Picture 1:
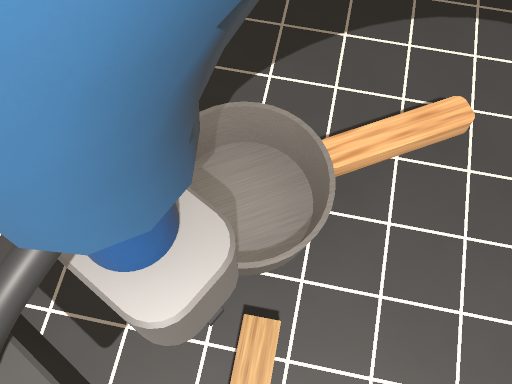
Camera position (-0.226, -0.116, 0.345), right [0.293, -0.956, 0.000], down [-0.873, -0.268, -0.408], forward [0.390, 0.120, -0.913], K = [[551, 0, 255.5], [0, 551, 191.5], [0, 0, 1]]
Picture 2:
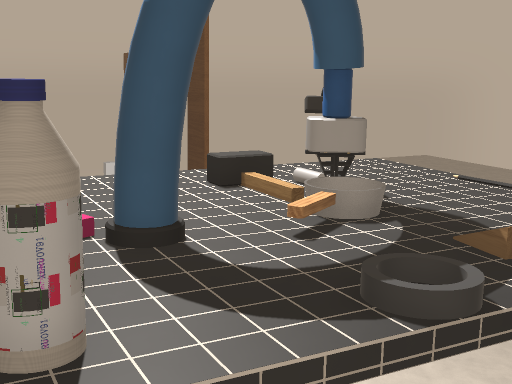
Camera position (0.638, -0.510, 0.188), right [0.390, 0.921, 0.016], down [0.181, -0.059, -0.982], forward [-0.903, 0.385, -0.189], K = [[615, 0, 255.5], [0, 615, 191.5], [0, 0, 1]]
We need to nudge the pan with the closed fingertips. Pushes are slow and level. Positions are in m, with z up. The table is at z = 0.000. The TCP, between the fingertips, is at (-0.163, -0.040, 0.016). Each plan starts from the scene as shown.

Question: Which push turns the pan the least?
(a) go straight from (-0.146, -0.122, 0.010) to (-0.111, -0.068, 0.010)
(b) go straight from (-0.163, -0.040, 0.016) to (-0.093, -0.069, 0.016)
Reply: (b)

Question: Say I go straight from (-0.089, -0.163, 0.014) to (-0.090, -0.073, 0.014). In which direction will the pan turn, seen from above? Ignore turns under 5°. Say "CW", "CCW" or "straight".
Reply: CW

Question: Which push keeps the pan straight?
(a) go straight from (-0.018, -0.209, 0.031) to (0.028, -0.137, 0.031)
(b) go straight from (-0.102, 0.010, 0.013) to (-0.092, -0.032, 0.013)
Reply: (b)
